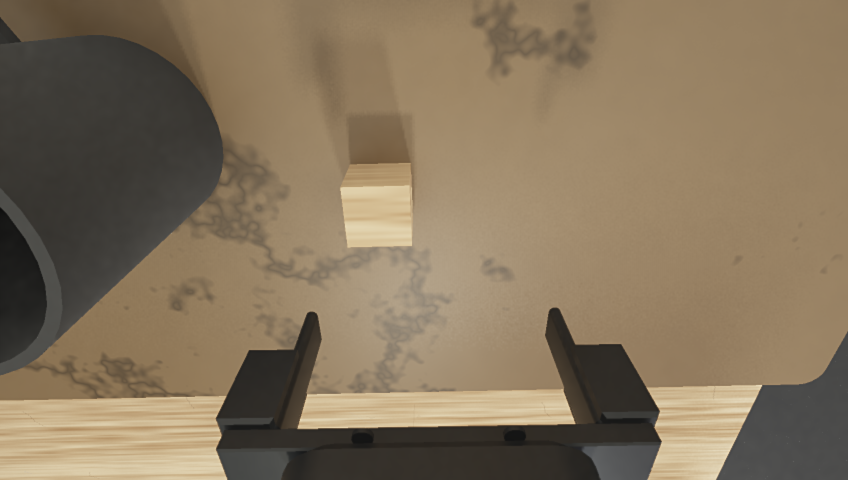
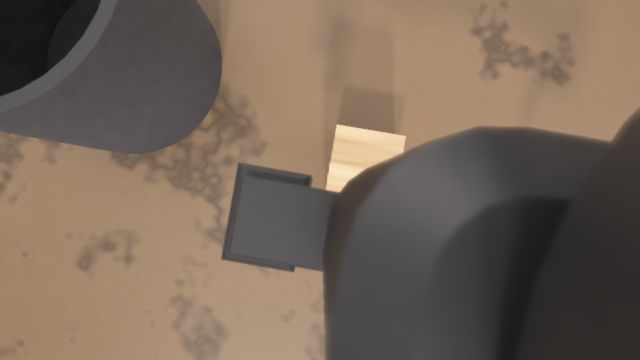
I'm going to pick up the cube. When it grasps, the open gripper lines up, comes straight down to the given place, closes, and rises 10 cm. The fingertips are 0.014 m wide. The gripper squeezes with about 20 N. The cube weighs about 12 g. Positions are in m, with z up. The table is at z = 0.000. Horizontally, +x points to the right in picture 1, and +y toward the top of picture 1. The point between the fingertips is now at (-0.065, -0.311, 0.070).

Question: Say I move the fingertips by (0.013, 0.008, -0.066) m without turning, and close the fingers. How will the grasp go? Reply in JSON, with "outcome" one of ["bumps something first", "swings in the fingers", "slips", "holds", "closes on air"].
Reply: {"outcome": "bumps something first"}
